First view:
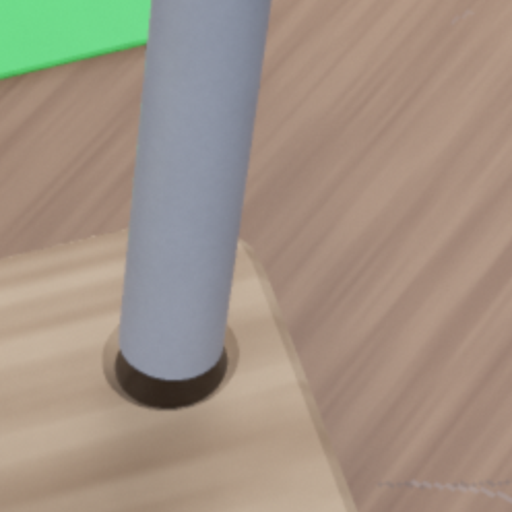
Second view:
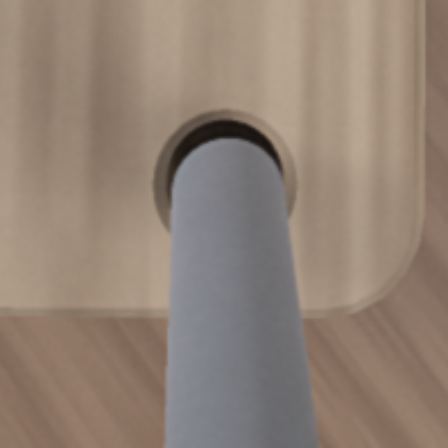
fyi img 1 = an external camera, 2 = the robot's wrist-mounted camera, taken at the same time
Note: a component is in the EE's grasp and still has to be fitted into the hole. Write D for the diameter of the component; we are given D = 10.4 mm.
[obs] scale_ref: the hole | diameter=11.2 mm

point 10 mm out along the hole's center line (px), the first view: (163, 289)
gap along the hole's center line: 2.0 mm
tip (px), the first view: (170, 340)
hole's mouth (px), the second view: (225, 184)
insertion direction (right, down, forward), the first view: [0.02, 0.72, 0.70]
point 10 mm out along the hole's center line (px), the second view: (225, 217)
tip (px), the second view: (227, 193)
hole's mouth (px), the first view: (170, 356)
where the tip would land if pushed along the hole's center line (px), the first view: (172, 353)
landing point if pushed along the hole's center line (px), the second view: (227, 187)

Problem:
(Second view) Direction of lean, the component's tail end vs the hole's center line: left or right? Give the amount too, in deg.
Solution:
right, 1°
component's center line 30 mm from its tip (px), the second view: (238, 383)

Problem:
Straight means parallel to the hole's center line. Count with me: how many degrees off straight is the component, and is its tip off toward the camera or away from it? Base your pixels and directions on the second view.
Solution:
9 degrees, toward the camera.

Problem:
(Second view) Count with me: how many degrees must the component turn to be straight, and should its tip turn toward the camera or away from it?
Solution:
9 degrees, away from the camera.
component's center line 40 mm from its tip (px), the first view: (208, 26)
